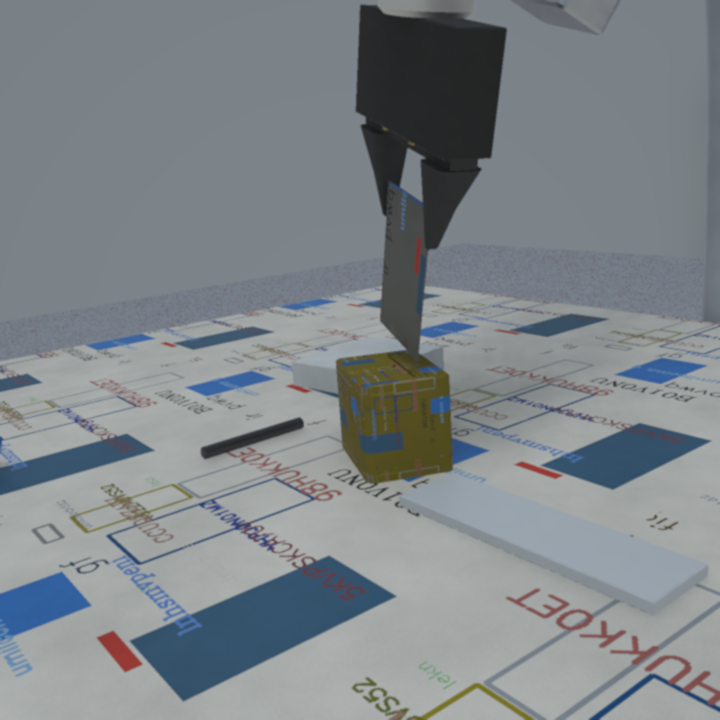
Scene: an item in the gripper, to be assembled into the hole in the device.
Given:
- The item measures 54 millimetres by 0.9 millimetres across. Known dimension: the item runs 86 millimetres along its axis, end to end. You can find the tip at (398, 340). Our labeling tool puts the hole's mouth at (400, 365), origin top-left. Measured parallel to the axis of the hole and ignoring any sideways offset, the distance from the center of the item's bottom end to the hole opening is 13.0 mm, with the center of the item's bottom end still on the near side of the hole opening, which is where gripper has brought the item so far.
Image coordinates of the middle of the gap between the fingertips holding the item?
(408, 231)
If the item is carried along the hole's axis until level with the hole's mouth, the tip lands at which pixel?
(399, 362)
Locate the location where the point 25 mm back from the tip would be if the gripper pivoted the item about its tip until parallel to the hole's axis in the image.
(395, 297)
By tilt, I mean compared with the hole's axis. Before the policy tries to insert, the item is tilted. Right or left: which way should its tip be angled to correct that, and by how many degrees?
Right, 7 degrees
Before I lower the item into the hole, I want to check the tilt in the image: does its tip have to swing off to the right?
Yes
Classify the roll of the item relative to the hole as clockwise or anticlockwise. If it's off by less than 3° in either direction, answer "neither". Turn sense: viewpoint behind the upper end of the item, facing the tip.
anticlockwise
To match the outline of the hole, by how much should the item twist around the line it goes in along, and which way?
Clockwise, 7°.
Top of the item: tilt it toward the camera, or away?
Away
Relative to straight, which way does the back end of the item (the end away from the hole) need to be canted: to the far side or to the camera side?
Far side
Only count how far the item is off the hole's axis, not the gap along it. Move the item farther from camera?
No
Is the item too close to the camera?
No.
